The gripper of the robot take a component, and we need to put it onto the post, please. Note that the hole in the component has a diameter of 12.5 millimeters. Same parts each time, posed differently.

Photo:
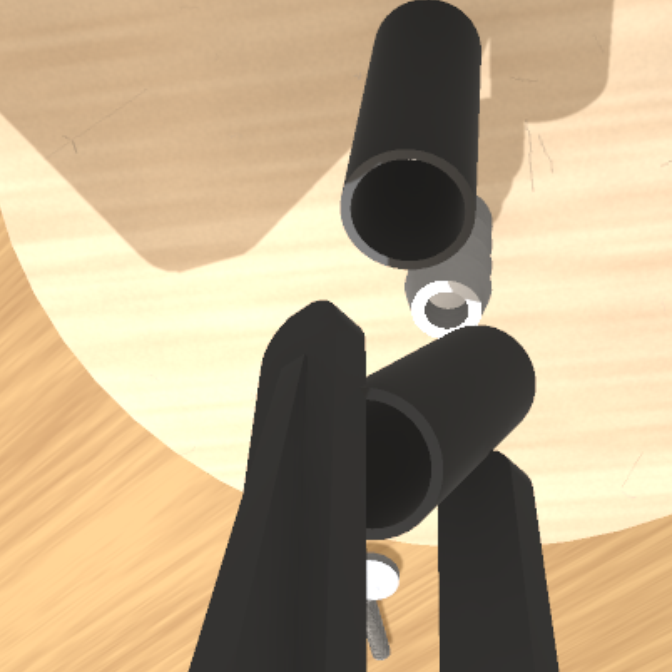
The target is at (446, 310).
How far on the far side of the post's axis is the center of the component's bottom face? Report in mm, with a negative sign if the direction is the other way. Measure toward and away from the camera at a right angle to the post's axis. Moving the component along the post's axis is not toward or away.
+2.3
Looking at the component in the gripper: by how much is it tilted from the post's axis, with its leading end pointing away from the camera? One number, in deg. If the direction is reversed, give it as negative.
+26
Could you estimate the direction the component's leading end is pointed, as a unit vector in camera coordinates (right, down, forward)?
[0.30, -0.18, 0.94]

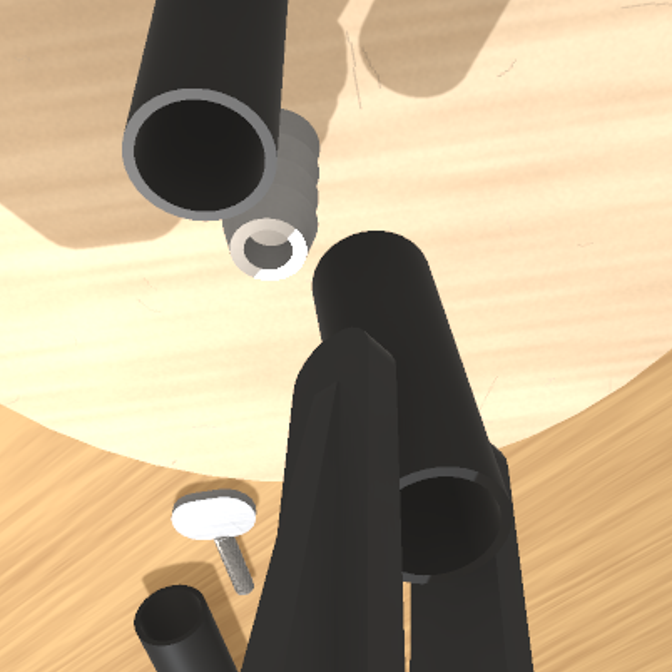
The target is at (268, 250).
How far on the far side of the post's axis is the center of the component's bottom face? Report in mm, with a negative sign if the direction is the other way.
+2.3
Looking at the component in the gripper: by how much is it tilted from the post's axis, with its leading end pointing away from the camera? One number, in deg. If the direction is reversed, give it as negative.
+7
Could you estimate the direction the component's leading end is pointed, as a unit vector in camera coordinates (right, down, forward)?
[-0.15, -0.59, 0.80]
